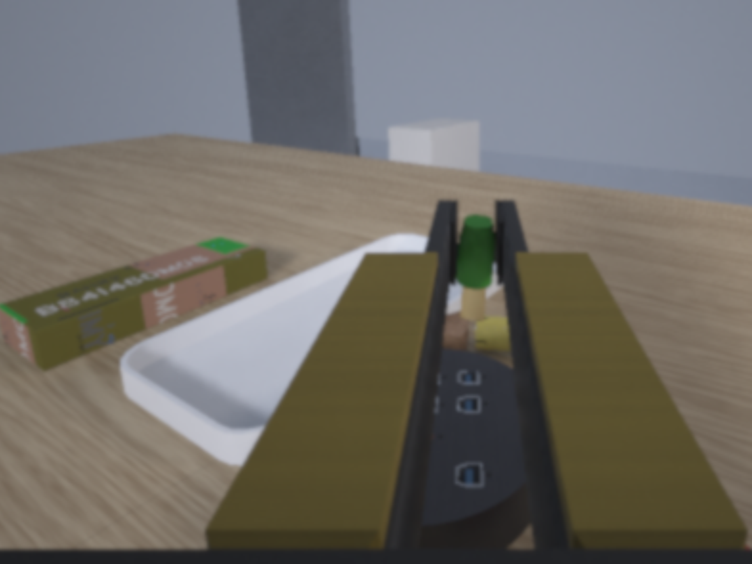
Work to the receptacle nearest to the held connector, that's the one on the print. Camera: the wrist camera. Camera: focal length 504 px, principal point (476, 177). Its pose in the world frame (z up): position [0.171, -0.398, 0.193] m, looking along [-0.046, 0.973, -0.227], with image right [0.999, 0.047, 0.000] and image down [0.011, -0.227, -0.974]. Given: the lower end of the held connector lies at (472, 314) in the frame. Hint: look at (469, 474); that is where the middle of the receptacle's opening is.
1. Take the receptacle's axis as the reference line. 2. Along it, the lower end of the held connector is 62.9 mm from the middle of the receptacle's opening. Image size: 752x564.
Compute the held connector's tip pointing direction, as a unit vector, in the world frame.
[-0.06, 0.03, -1.00]

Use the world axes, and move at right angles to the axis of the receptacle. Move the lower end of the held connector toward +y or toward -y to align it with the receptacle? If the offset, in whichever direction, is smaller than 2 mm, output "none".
+y

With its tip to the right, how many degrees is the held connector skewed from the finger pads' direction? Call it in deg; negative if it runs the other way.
-4

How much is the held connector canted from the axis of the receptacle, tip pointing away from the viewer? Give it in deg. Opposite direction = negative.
+2

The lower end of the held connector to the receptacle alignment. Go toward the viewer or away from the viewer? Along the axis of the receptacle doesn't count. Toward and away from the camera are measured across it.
away

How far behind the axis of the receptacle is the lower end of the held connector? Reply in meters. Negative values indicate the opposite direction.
-0.004

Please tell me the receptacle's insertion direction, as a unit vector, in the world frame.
[0.00, 0.00, -1.00]

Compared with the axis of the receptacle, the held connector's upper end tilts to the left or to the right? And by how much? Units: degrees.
right, 4°

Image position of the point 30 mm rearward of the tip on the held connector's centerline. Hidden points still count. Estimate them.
(478, 223)

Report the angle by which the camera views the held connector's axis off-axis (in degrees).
60°

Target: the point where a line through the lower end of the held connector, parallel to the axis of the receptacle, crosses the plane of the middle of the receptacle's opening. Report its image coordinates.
(472, 483)
